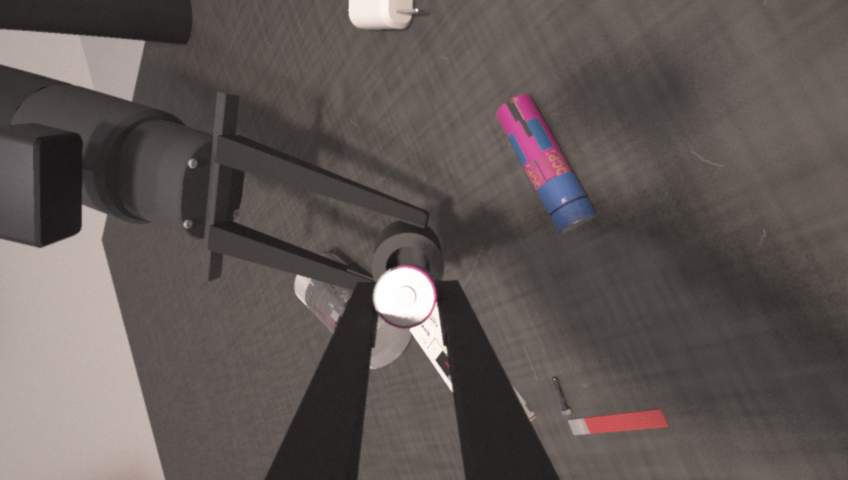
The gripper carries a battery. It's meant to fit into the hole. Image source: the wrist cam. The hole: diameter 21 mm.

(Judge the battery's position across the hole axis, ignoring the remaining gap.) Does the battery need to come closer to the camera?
No.
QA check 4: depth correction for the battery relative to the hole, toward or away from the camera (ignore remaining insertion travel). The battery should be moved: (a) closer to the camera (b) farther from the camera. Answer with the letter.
b
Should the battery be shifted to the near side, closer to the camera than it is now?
No
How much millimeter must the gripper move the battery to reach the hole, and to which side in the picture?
2.1 mm to the left
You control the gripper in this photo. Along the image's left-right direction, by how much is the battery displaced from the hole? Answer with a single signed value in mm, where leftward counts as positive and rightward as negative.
-2.1 mm
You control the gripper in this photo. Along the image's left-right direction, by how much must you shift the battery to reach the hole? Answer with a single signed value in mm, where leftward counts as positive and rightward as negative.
+2.1 mm
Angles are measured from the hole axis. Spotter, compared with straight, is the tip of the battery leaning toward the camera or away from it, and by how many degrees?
Away from the camera, 21°
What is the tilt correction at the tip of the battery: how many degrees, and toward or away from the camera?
21° toward the camera
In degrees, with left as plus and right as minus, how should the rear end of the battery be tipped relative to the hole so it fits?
-2°
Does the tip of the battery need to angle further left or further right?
Further left
